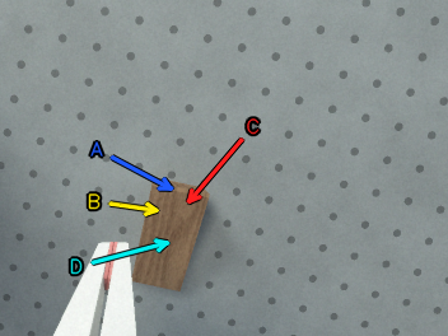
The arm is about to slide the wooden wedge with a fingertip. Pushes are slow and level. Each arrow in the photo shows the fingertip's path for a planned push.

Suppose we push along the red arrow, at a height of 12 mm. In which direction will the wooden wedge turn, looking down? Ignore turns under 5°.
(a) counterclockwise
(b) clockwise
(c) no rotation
c
